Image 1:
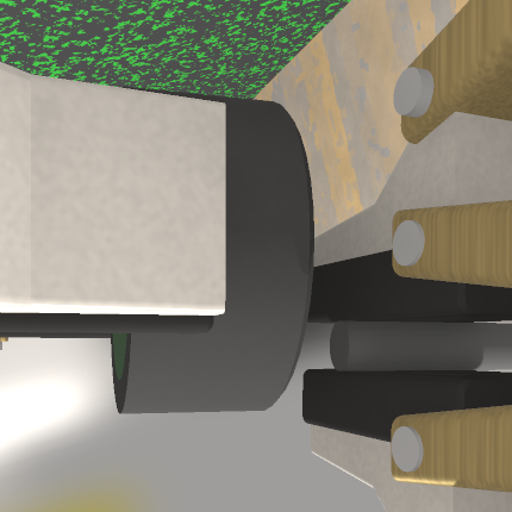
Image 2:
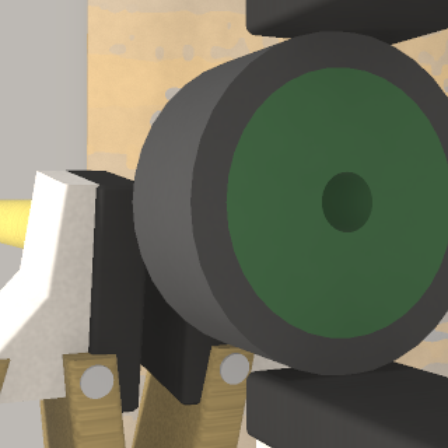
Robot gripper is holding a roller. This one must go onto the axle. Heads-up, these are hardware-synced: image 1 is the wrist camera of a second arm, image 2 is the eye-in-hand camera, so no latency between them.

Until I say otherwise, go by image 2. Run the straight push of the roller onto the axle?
No. Move the roller 6.1 mm down in the image and 10.8 mm towards the camera. Then slide it straight on.
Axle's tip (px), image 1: (339, 345)
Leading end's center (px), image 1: (263, 260)
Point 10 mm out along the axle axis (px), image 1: (263, 345)
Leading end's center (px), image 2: (266, 202)
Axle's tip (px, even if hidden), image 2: (167, 241)
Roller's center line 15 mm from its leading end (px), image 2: (329, 202)
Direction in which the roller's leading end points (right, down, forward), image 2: [-0.41, 0.03, 0.91]
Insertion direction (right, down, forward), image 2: [-0.41, 0.03, 0.91]
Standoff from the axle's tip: 8.4 mm
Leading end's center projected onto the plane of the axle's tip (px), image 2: (238, 202)
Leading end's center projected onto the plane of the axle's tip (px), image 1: (323, 263)

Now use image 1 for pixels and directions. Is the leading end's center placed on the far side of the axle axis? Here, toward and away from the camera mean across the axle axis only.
Yes

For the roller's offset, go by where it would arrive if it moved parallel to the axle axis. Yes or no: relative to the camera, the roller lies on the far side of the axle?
Yes
